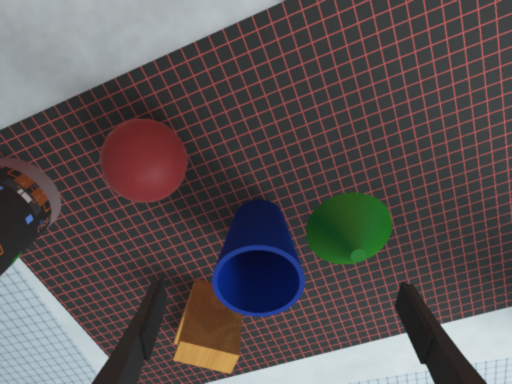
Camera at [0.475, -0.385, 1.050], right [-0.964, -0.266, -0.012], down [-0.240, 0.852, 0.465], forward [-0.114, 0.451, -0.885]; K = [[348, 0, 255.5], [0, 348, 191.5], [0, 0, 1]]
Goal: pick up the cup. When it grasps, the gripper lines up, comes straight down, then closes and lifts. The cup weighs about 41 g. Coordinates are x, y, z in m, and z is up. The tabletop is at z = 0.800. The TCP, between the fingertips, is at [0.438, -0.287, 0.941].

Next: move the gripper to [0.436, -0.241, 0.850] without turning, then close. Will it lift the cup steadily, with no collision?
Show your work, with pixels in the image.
Open fingertips: [190, 246] and [325, 248]
Their height above the table: 0.050 m
Way in: clear.
The fingers overlap it by 0.025 m from their tips.
Width at the pads: 0.060 m
Once gripped, the pads press on it head-on.
Weight: about 41 g
Center of mass: [258, 247], 0.011 m horizontally from the middle of where it's gripped
The pads can hold that.
Answer: Yes
